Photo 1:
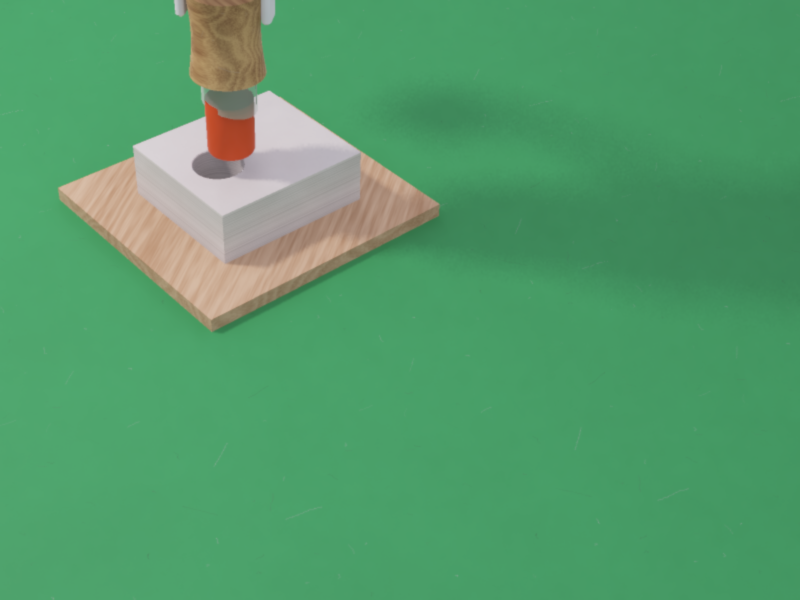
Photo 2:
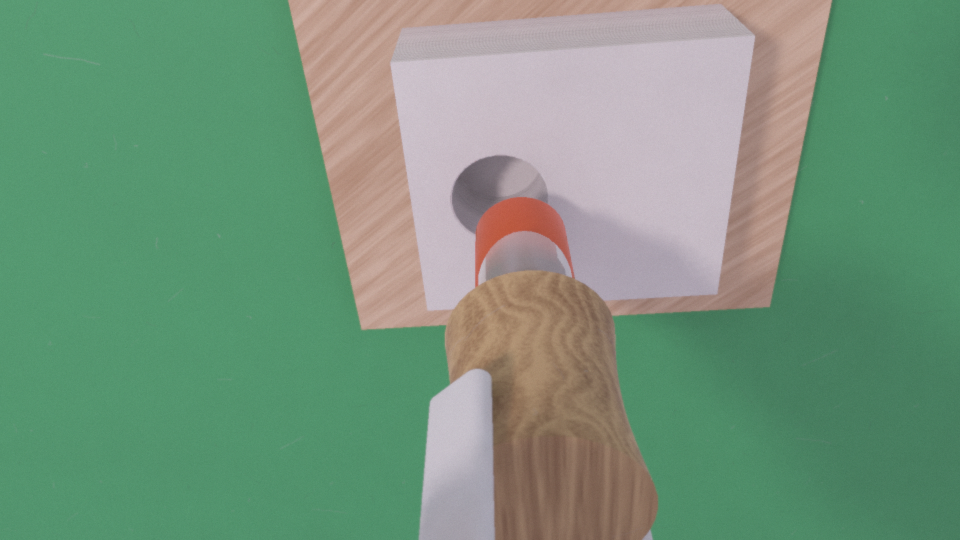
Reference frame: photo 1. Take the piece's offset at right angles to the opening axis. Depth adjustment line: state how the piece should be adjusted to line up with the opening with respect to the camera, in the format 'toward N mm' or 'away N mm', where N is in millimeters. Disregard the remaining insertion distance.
away 1 mm
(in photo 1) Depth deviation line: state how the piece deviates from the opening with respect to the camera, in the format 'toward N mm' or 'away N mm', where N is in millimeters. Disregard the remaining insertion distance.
toward 1 mm
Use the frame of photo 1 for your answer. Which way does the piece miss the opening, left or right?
right
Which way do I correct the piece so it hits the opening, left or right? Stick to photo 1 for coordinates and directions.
left
